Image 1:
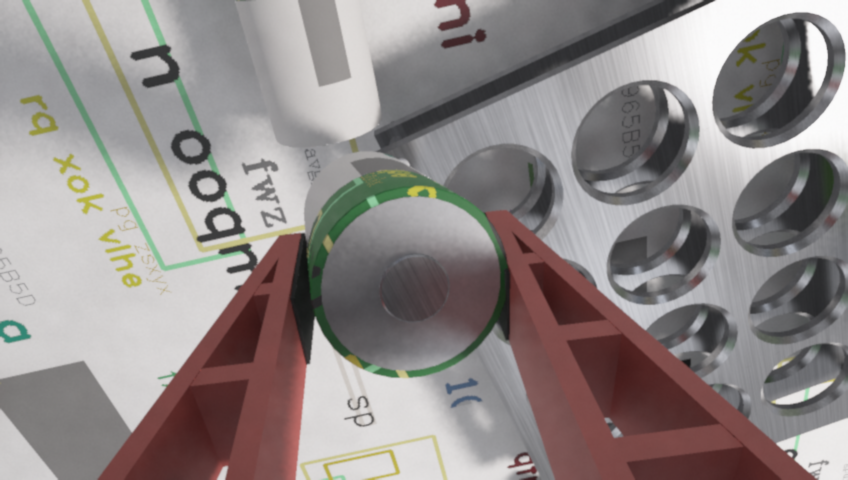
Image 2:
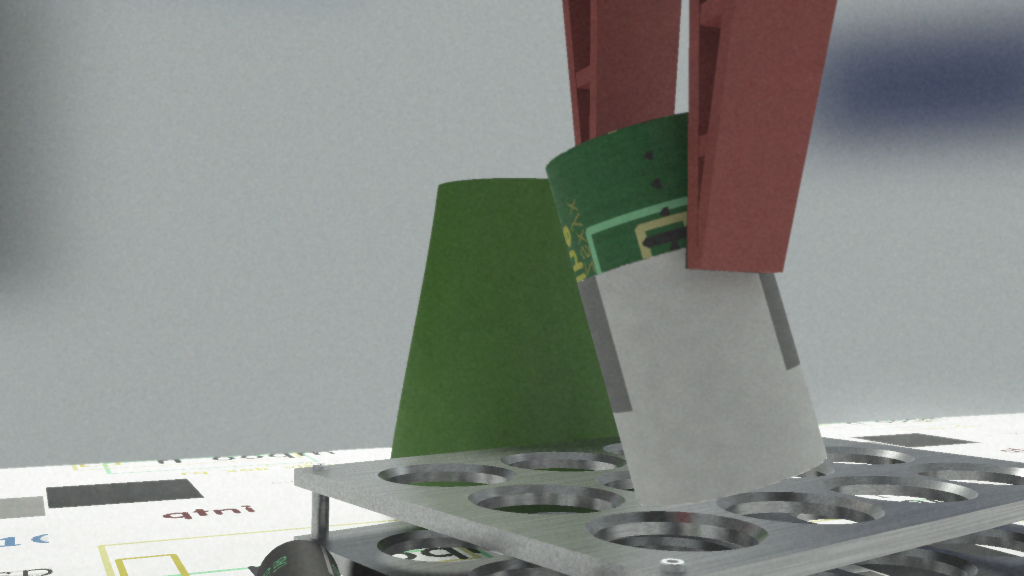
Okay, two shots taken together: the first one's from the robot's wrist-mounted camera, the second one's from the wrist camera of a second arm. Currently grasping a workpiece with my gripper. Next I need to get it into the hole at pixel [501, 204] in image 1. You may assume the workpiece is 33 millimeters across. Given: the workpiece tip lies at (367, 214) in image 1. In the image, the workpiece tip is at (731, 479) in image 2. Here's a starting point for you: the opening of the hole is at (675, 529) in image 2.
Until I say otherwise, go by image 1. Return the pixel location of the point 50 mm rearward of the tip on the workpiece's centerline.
(401, 267)

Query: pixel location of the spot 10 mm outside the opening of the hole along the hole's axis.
(508, 219)

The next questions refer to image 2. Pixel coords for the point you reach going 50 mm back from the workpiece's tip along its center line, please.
(652, 201)

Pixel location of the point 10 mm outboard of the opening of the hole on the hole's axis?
(675, 482)

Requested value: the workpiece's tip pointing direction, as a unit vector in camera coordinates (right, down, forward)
[0.26, 0.96, -0.07]

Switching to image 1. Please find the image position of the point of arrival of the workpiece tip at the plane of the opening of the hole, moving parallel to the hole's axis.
(366, 187)

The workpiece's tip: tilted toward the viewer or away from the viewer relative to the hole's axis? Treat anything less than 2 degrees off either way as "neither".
away

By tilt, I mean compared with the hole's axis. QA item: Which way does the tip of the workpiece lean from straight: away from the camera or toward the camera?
The tip leans 12° away from the camera.

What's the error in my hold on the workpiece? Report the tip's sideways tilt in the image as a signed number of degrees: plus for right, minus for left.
-11°

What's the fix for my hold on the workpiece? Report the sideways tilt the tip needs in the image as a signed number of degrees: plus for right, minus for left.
11°

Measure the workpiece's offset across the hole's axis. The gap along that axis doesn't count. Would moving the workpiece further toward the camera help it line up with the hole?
No

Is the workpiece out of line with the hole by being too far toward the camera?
Yes

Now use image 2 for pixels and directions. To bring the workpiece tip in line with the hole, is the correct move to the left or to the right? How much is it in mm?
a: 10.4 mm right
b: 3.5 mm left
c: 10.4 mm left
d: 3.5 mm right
c

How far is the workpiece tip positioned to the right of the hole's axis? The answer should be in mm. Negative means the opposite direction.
10.4
